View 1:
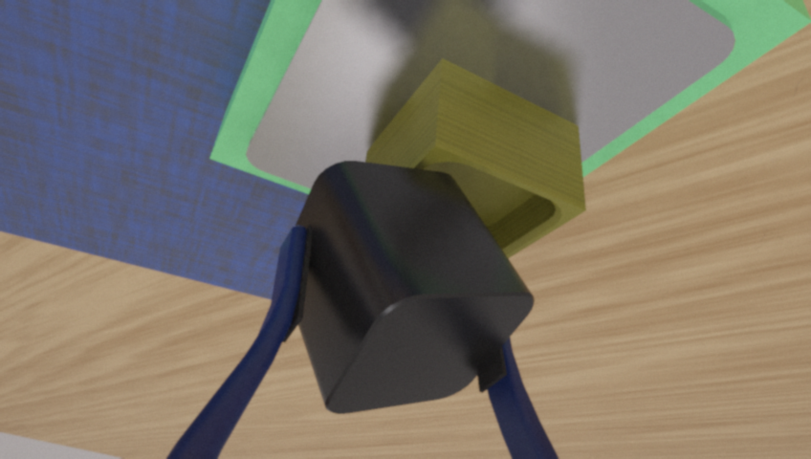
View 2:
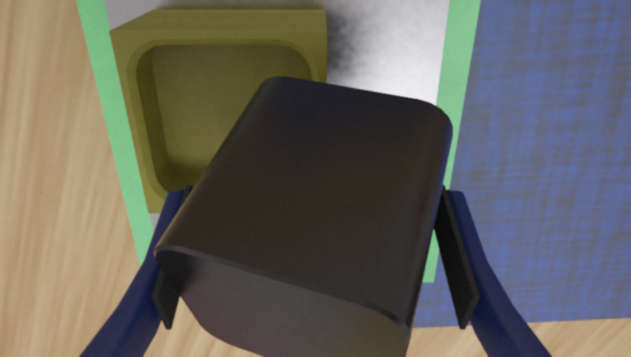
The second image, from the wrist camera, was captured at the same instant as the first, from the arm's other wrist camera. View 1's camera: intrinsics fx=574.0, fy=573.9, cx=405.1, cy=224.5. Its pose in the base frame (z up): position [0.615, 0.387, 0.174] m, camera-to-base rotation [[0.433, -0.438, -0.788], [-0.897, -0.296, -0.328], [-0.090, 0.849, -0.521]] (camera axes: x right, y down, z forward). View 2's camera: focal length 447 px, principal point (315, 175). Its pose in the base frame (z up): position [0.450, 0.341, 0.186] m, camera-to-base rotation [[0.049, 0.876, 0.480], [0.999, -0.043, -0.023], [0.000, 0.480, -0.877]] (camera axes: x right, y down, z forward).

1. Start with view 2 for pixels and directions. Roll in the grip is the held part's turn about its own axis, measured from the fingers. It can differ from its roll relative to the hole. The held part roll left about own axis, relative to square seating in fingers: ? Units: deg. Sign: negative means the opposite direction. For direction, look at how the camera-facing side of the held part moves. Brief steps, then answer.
Across its leading end, its midline runs from (269, 140) to (440, 176)
Square in the fingers, that would run from (268, 136) to (439, 179)
So it's rolled about 4° left
So: 4

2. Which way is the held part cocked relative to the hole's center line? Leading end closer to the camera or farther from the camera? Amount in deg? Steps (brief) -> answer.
Leading end at (350, 157)
30 mm back along its center line: (304, 275)
If it were straight, that would be at (363, 239)
The difference has a component of 57.1 px farther from the camera
At about 4.63 px/mm, that's 57.1 / 4.63 = 12.3 mm
Its tail end leans asin(12.3 / 30) = 24° that way, so its leading end points closer to the camera
So: closer, 24°

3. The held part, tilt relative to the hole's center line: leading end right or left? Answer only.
right
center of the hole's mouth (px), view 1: (463, 220)
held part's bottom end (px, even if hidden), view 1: (368, 225)
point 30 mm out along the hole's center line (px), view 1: (459, 316)
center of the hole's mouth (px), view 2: (228, 131)
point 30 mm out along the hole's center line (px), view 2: (200, 195)
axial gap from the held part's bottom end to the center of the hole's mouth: 13.0 mm
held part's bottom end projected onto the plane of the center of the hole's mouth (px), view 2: (346, 133)
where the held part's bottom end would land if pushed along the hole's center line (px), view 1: (374, 184)

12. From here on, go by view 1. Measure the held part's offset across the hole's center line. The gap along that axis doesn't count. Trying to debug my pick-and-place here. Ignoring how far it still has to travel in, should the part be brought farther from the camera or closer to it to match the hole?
Farther

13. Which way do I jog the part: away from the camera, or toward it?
away
